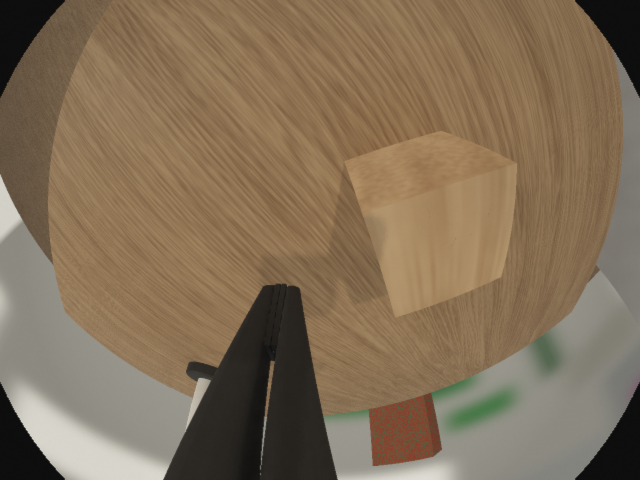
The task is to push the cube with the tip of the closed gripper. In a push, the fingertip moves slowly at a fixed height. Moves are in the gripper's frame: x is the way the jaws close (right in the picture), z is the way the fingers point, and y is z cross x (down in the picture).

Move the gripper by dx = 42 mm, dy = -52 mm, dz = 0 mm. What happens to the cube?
It slides, and turns clockwise by about 35° (seen from above).

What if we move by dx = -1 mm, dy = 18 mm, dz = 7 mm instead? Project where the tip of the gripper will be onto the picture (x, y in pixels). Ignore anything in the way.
(286, 303)

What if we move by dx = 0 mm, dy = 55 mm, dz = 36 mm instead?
(297, 304)

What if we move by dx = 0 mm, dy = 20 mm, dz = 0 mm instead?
(287, 317)

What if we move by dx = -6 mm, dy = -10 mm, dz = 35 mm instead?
(278, 233)

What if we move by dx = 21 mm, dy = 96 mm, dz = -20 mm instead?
(324, 390)

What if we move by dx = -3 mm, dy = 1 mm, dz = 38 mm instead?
(287, 246)

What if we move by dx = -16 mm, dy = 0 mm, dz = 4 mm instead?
(252, 286)
